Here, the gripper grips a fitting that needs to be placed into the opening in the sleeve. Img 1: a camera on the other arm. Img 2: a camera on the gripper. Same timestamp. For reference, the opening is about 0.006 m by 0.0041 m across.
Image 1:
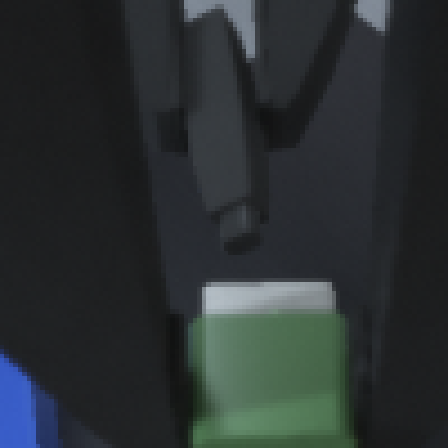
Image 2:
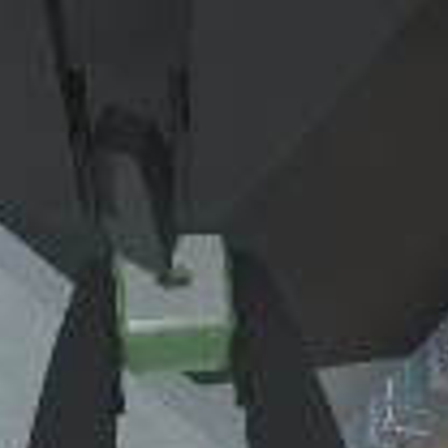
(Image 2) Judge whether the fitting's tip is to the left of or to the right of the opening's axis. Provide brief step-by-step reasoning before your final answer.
Leading end at [155, 263], opening at [174, 276]
Gap along the axis ≈ 11.1 mm
Pushed straight in, it lands at [156, 289]
Its miss has a component of 18.2 px left
Scale that way ≈ 6.11 px/mm
Offset = 18.2 / 6.11 = 3.0 mm
So: Left
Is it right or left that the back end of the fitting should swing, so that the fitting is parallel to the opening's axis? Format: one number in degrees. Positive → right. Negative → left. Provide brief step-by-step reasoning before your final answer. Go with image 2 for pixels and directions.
Leading end at [155, 263]
30 mm back along its center line: [132, 173]
If it were straight, that would be at [152, 172]
The difference has a component of 20.5 px left
At about 7.6 px/mm, that's 20.5 / 7.6 = 2.7 mm
Its back end leans asin(2.7 / 30) = 5° that way, so its leading end points right
So: 5
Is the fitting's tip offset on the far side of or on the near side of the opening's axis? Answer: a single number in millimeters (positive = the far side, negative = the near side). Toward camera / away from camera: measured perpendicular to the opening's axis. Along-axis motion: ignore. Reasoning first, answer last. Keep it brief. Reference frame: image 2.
Image 2: leading end at [155, 263], opening at [174, 276]
Image 1: leading end at [242, 244], opening at [268, 320]
Let g be the gap along the axis, d the offset away from image 2's camera, and s the offset to the right in image 2
s ≈ -3.0 mm
In image 2 it looks 2.1 mm out along the axis: 0.39 g + 0.92 d + 0.02 s = 2.1
In image 1 it looks 10.0 mm out along the axis: 0.78 g - 0.62 d + 0.03 s = 10.0
Solving: g = 11.1 mm, d = -2.3 mm
So: -2.3
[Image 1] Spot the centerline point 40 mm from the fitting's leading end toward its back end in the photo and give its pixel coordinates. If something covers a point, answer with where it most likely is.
[212, 35]
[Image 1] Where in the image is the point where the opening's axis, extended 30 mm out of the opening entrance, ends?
[262, 150]
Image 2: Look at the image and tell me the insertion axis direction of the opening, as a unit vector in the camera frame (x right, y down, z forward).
[-0.02, 0.29, 0.96]
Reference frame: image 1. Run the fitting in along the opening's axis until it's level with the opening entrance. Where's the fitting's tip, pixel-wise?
[244, 310]
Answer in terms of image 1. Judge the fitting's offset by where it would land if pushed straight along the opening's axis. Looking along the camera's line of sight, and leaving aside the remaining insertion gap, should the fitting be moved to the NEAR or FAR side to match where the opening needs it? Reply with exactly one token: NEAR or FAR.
FAR
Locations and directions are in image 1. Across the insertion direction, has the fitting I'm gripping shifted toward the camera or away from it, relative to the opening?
It has shifted toward the camera.
